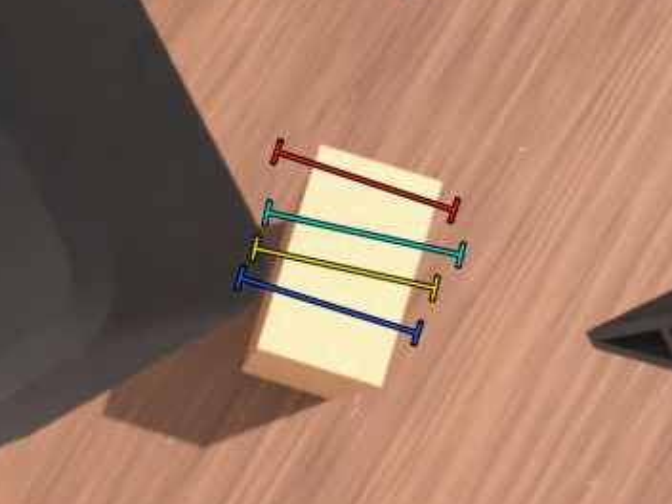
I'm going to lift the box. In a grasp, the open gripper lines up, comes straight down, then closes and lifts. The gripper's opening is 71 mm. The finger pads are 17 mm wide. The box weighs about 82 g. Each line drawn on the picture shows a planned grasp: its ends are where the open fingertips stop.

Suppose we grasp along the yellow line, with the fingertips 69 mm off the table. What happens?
It's held firmly, and lifts cleanly.
